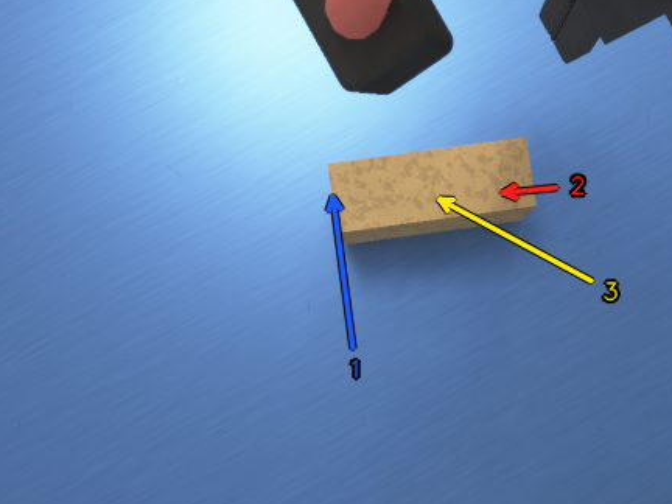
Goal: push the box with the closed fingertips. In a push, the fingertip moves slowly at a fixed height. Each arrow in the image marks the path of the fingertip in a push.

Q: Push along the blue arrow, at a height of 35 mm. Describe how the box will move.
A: It slides, and turns clockwise by about 25° (seen from above).
